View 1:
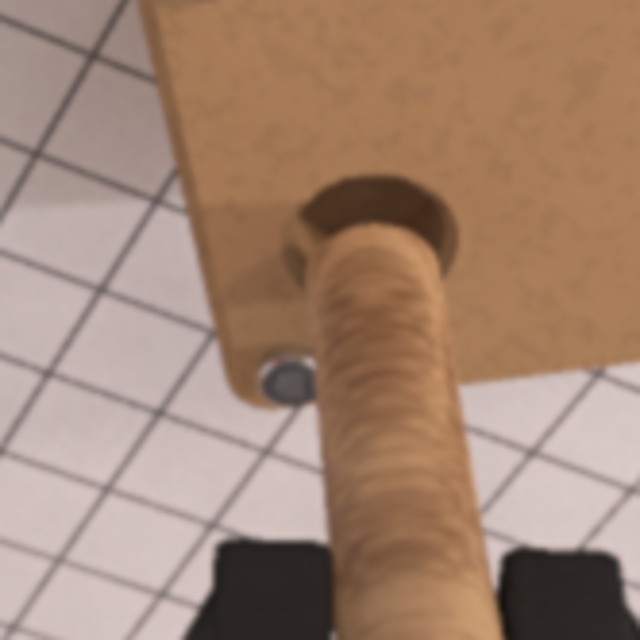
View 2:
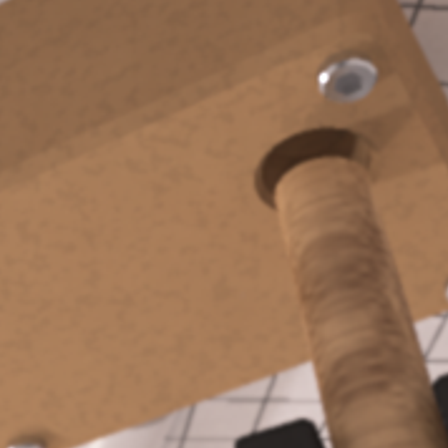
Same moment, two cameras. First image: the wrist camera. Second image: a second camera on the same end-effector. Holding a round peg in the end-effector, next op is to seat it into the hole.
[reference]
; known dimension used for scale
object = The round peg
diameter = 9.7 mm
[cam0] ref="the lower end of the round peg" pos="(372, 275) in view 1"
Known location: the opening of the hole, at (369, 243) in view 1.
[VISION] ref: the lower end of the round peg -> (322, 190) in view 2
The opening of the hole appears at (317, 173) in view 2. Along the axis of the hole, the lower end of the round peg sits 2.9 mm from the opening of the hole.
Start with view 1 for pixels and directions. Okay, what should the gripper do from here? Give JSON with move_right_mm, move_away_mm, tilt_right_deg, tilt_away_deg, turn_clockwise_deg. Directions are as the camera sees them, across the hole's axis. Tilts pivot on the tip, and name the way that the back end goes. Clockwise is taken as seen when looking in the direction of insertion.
{"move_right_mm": 0.1, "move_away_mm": -0.6, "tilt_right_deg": 0, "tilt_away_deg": 1, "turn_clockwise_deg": 0}
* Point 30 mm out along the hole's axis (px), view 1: (409, 566)
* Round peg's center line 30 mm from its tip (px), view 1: (414, 608)
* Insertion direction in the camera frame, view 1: [0.00, -0.52, 0.85]
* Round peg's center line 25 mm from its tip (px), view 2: (379, 404)
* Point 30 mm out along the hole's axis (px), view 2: (385, 427)
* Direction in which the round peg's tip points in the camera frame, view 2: [-0.08, -0.70, 0.71]
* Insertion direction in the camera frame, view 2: [-0.08, -0.69, 0.72]
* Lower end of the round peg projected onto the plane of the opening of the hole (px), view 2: (316, 169)
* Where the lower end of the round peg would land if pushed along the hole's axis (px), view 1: (369, 249)
